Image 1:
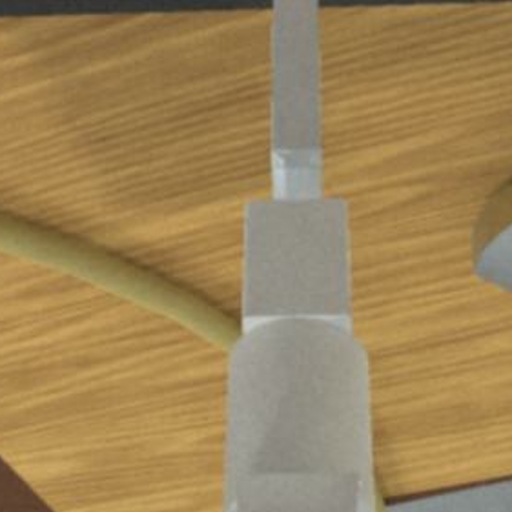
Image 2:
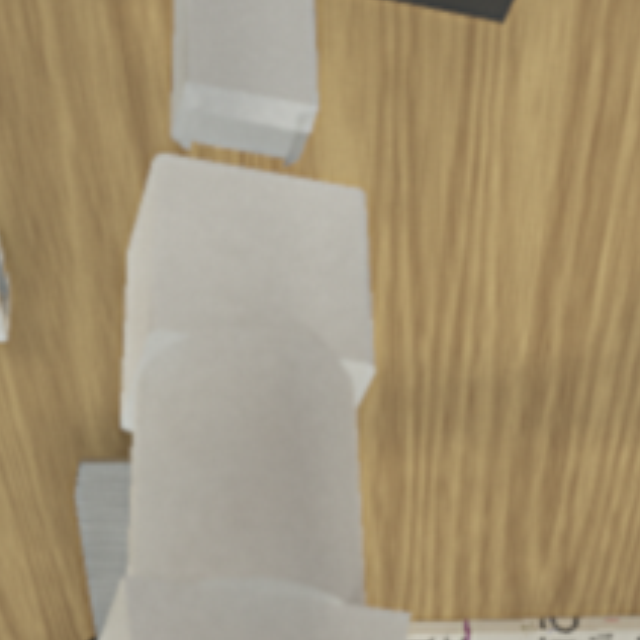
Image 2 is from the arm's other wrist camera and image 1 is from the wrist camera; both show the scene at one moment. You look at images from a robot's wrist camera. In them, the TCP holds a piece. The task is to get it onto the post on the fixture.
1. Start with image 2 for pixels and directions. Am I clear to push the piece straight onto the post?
Yes. It's lined up and straight, so push it straight on.
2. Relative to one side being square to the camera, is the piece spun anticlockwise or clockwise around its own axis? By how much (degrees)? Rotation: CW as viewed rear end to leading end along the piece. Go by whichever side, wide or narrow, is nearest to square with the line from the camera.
clockwise, 14°
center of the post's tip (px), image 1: [297, 192]
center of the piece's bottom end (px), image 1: [297, 249]
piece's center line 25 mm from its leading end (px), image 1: [298, 453]
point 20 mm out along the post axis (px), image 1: [298, 340]
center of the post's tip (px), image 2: [243, 135]
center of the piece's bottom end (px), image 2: [244, 222]
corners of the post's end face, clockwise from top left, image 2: [189, 98], [314, 121], [296, 170], [174, 148]
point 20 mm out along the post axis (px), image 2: [244, 359]
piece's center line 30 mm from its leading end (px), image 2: [246, 603]
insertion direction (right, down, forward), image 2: [0.01, -0.85, 0.52]
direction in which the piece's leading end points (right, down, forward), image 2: [0.01, -0.85, 0.52]
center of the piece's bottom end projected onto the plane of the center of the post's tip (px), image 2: [243, 135]
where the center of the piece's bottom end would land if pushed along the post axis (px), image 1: [297, 192]
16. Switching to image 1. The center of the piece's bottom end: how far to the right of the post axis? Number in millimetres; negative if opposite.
0.0
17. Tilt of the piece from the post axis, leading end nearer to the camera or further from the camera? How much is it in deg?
0°
